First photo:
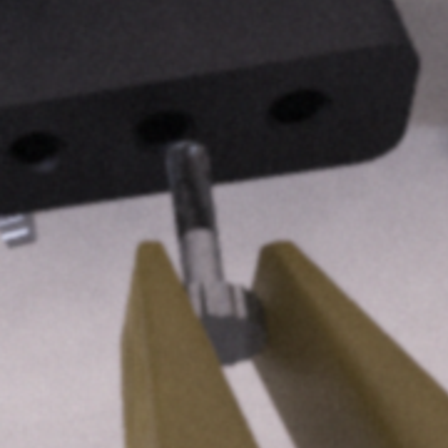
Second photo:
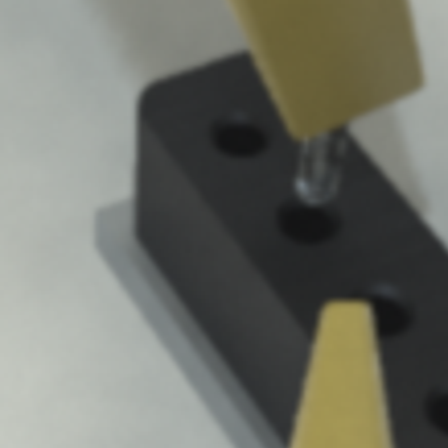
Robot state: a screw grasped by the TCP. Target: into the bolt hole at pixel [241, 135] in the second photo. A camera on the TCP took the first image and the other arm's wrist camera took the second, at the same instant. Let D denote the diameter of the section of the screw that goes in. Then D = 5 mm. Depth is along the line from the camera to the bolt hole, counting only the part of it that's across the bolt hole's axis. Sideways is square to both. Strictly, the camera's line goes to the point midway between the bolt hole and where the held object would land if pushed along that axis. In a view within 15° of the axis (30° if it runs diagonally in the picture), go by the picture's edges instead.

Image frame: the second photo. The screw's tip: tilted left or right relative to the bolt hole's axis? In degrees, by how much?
left, 3 degrees
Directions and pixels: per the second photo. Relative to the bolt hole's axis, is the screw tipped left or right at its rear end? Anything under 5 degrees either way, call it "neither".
neither
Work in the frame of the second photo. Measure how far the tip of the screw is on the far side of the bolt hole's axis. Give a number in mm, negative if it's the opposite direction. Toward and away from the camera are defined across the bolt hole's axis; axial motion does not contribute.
-10
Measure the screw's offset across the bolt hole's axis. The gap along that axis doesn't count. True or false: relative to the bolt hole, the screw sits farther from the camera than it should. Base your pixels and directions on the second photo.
False
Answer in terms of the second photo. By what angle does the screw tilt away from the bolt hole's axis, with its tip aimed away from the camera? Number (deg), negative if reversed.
4
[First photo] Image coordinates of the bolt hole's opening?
(298, 111)
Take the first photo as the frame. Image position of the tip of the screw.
(186, 153)
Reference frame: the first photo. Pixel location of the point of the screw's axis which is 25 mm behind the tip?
(208, 319)
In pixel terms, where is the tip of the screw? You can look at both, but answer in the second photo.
(315, 188)
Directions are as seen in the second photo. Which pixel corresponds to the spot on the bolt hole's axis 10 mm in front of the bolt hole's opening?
(246, 74)
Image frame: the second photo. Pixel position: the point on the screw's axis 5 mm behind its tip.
(321, 161)
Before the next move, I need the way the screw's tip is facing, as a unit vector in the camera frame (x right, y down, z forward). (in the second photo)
[-0.07, 0.61, 0.79]
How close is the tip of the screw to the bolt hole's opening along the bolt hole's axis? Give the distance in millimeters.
2 mm
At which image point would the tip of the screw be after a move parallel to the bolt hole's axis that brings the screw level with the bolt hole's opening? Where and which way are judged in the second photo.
(314, 201)
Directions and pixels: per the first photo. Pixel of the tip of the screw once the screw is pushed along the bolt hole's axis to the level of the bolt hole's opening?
(183, 141)
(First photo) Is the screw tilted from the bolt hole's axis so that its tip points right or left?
right
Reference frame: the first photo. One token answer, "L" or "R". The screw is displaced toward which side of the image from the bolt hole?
L
